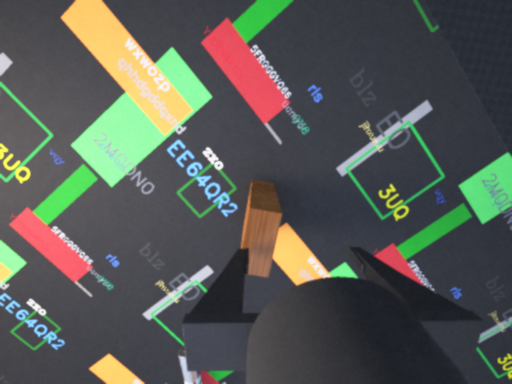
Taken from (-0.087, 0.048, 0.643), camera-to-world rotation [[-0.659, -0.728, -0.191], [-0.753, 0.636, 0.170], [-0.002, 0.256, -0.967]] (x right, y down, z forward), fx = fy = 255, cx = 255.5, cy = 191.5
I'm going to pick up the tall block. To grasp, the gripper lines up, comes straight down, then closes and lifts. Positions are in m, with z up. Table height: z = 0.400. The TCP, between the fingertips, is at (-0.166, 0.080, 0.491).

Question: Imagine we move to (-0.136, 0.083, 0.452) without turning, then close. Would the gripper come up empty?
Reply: No.

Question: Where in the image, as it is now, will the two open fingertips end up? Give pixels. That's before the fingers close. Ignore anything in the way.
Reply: (222, 204) and (305, 203)

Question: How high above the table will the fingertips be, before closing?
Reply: 0.052 m

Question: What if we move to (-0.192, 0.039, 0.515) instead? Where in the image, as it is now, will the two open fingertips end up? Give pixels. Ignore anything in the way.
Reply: (332, 260) and (449, 258)

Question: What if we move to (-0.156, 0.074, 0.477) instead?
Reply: (246, 226) and (339, 225)

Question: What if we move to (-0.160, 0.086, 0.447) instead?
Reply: (240, 224) and (319, 223)
